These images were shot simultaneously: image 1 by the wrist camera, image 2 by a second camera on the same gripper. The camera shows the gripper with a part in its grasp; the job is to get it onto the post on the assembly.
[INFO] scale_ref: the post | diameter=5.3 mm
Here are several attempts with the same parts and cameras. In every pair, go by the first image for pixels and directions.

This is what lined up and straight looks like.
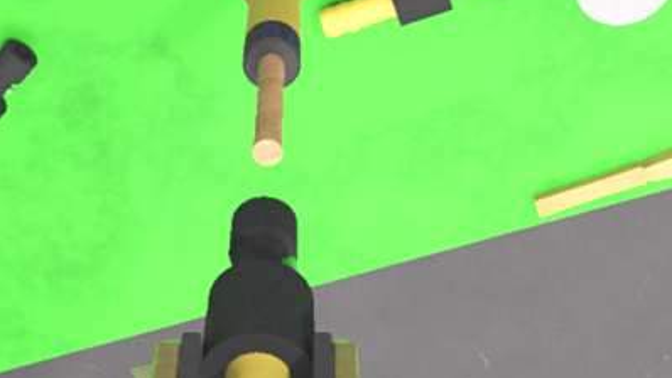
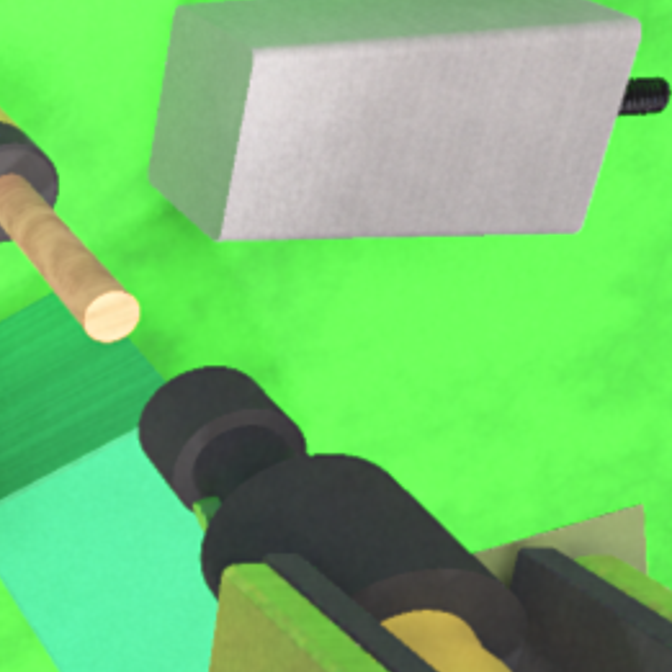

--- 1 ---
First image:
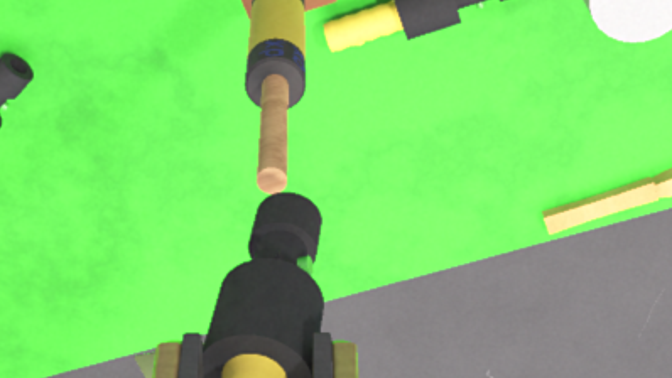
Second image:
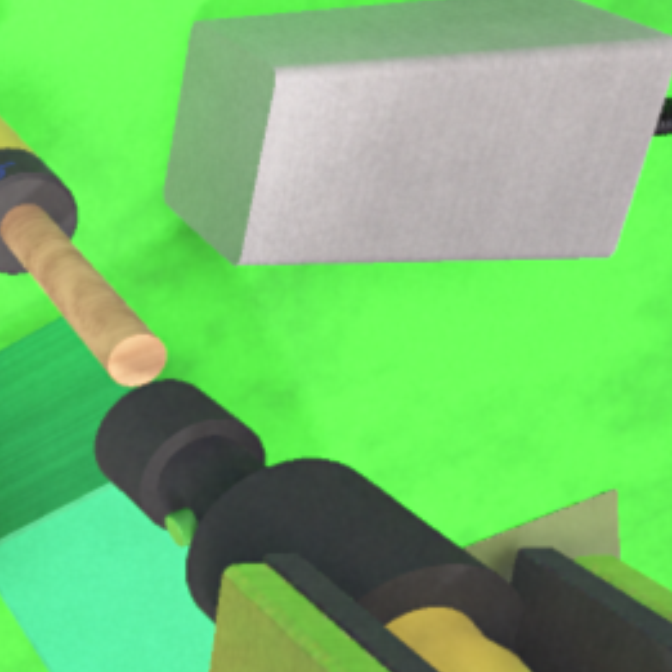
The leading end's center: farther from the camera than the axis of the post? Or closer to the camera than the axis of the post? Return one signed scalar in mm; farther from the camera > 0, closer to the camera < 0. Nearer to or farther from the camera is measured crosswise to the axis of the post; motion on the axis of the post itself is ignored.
-1.0
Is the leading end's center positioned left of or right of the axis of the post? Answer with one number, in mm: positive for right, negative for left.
3.0
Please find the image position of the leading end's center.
(289, 218)
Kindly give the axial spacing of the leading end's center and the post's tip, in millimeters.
12.4 mm

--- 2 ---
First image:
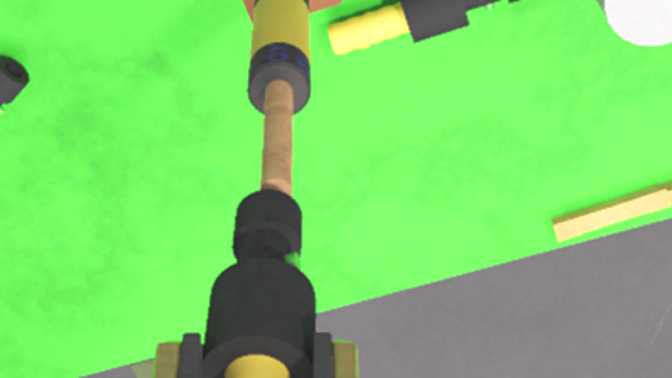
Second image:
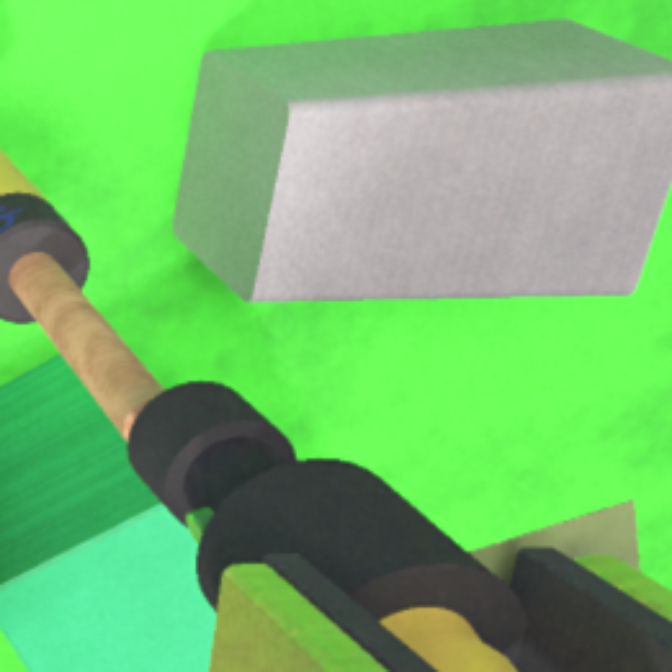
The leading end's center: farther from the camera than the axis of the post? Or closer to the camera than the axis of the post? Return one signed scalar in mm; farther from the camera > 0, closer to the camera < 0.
1.4
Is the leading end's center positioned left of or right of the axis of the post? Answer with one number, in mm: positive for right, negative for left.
-1.0
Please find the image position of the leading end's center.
(269, 215)
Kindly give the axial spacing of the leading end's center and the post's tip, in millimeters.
4.5 mm

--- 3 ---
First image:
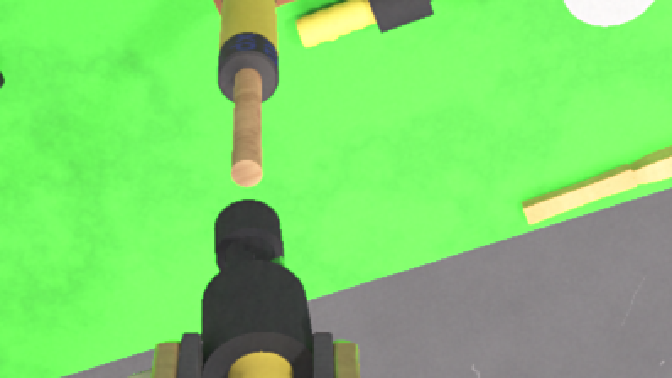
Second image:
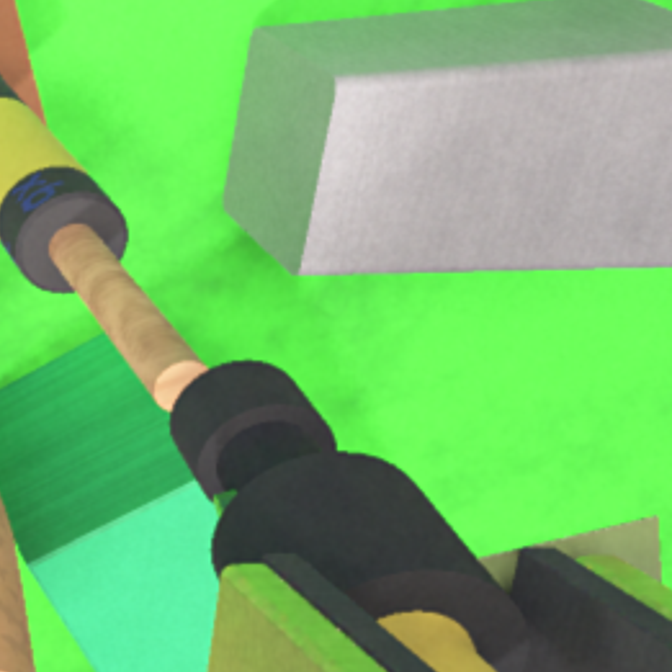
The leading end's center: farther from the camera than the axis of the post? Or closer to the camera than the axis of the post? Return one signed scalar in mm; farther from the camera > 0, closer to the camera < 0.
3.0
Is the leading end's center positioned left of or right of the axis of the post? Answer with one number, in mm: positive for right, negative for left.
0.2
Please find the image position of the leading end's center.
(247, 226)
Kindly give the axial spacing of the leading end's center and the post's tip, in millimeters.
10.9 mm

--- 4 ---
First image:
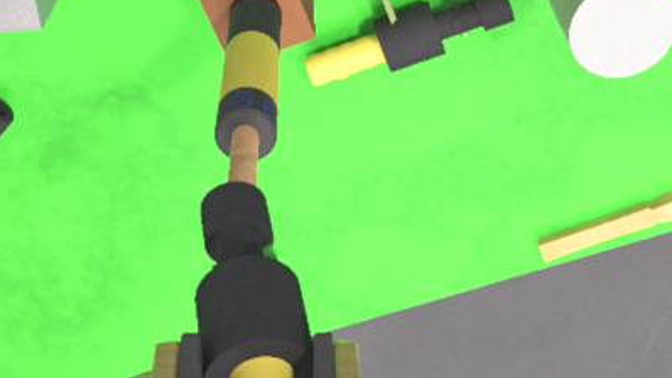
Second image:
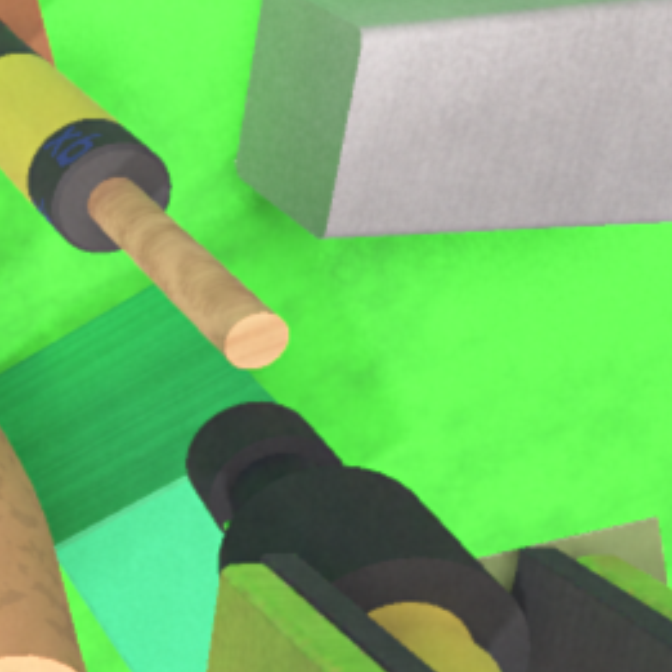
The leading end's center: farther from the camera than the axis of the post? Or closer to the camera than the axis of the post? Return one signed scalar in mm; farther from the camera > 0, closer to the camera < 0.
-9.5
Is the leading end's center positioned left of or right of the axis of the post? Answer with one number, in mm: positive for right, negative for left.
-1.0
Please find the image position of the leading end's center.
(233, 206)
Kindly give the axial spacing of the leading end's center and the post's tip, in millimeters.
3.2 mm

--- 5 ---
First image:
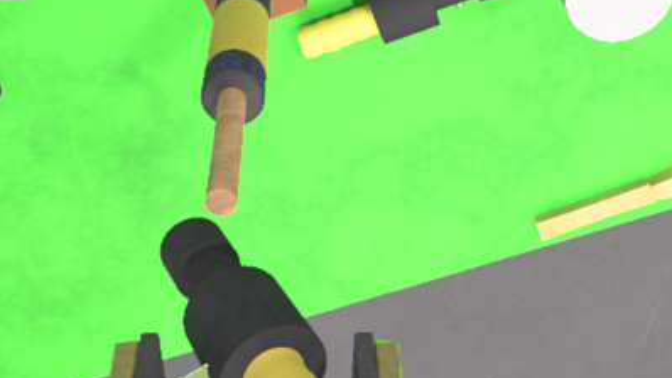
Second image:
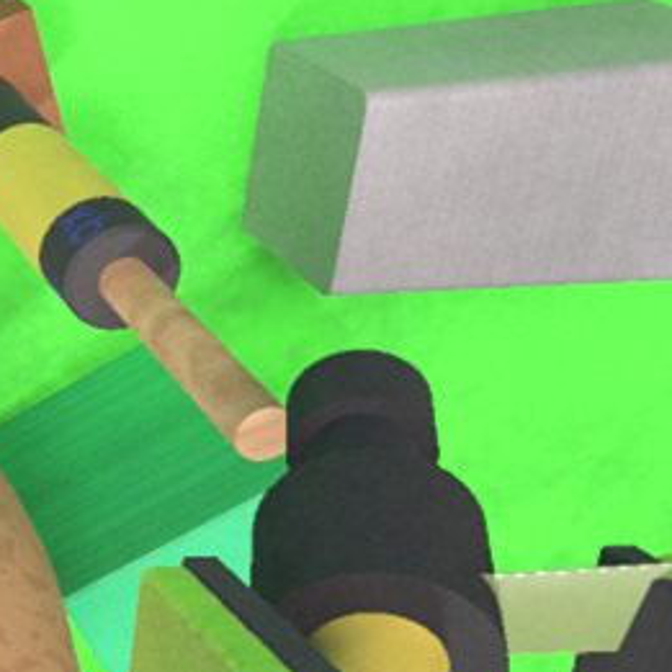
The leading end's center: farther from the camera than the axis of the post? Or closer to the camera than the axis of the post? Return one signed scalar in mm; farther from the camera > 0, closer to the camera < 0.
5.8
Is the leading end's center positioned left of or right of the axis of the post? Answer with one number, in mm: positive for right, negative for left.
-3.8
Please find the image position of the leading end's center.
(191, 245)
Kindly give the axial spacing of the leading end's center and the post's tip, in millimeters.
4.4 mm
